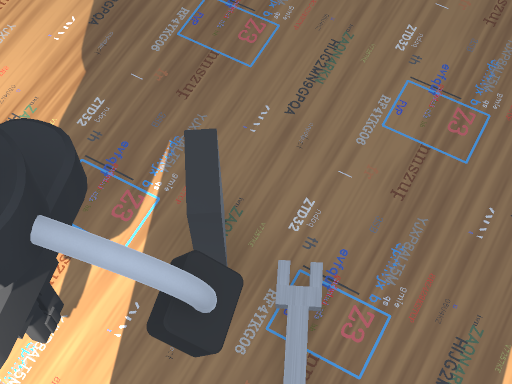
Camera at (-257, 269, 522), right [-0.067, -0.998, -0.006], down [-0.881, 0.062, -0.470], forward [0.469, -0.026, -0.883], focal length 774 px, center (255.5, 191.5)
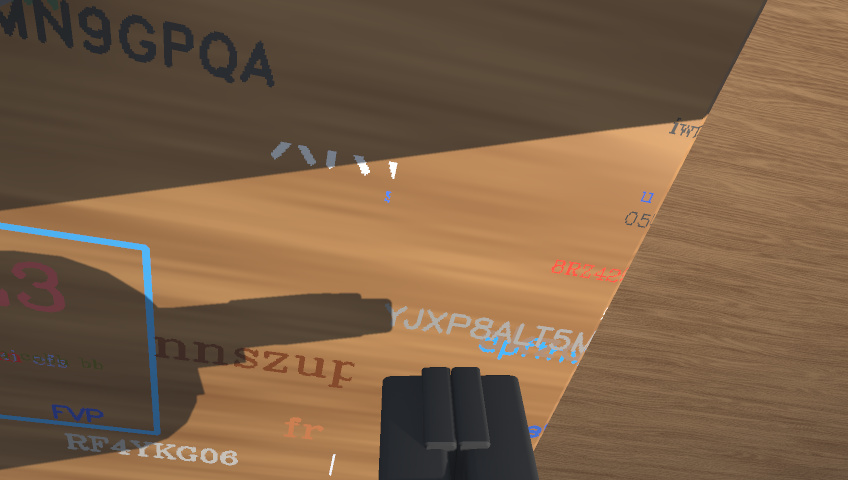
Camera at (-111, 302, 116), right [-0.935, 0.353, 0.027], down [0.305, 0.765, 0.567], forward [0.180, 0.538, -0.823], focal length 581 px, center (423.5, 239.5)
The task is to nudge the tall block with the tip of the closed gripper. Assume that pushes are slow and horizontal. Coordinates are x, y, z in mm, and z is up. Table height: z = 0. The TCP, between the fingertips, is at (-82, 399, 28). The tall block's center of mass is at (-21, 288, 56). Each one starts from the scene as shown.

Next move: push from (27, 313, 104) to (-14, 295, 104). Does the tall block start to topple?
Yes.

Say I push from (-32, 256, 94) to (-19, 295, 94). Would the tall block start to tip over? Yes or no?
Yes

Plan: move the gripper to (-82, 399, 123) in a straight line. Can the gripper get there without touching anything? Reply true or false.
true

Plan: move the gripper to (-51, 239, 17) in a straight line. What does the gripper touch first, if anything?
The tall block

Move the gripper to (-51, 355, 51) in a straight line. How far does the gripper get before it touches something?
All the way
